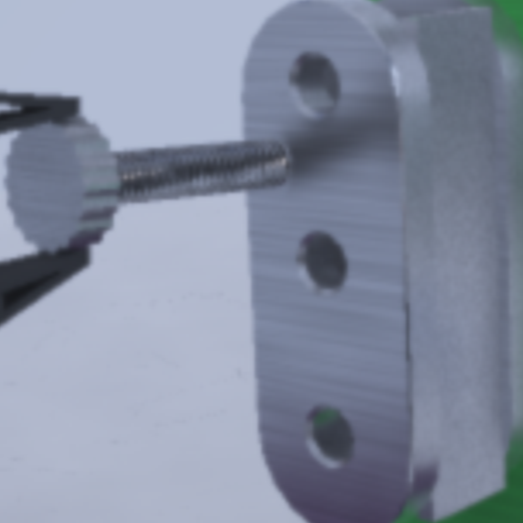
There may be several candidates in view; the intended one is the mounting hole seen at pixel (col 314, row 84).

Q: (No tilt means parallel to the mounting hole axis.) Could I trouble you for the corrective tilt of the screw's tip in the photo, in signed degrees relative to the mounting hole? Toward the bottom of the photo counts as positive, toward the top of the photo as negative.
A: -5°
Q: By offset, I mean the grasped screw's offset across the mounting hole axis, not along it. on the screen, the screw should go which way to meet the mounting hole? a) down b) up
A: b
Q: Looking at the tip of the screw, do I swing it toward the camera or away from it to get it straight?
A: Away
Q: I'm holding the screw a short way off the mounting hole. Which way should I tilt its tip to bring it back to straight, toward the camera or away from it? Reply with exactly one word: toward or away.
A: away
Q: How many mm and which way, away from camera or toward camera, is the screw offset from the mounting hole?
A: 10 mm away from the camera.
